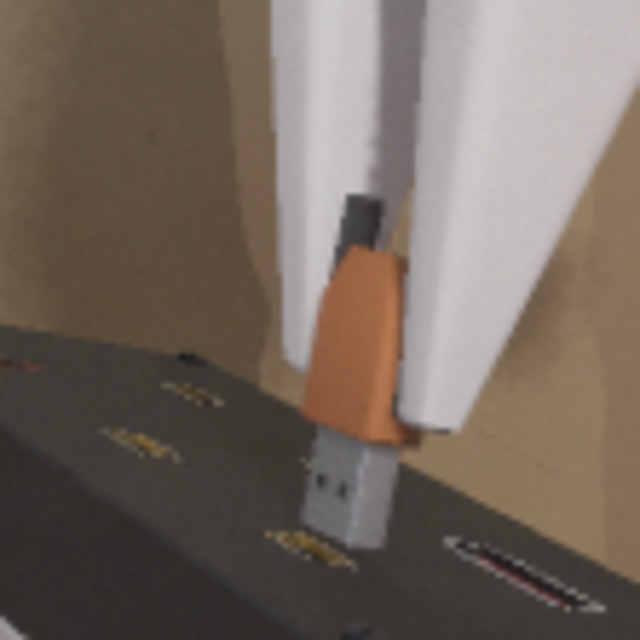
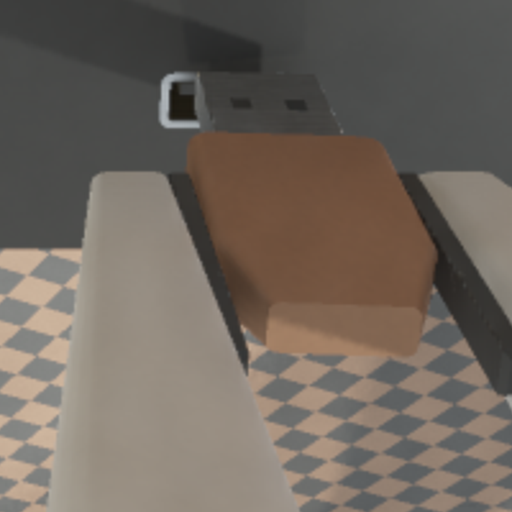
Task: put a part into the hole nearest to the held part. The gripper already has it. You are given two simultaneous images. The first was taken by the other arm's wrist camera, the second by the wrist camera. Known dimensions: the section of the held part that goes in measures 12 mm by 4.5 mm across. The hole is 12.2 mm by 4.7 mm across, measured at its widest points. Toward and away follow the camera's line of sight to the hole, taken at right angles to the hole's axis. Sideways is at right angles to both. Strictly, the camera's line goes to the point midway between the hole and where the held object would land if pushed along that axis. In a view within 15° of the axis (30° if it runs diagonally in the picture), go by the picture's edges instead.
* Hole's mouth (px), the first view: (309,548)
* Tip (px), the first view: (341,537)
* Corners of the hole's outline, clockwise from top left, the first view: (267,532), (305,537), (351,565), (313,561)
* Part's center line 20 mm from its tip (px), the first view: (372,362)
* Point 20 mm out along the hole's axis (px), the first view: (346,376)
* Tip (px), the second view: (254,91)
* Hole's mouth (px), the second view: (227,100)
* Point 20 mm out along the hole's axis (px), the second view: (282,229)
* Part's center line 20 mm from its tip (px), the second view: (304,224)
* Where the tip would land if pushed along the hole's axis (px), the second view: (248,79)
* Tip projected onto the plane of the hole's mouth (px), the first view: (337,556)
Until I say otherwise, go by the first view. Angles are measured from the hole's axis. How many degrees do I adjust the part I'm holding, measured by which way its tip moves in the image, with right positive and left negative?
-2°
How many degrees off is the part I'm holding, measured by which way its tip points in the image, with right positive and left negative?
2°
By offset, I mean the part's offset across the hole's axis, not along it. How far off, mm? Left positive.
-3.2 mm
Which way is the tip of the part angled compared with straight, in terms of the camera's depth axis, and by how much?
Toward the camera, 2°
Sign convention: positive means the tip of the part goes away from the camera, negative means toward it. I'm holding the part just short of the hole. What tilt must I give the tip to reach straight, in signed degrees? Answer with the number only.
2
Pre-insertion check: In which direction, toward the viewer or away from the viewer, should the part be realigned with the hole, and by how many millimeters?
Away from the viewer, 0.6 mm
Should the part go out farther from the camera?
Yes
